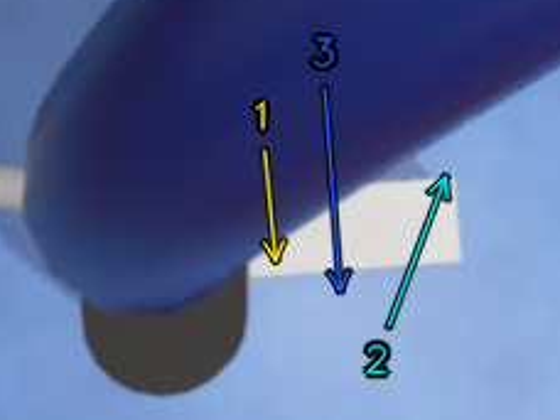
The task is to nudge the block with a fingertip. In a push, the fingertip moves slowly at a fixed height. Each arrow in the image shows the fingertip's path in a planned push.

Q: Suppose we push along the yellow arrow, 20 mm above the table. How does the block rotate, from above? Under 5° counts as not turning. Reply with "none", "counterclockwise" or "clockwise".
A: counterclockwise
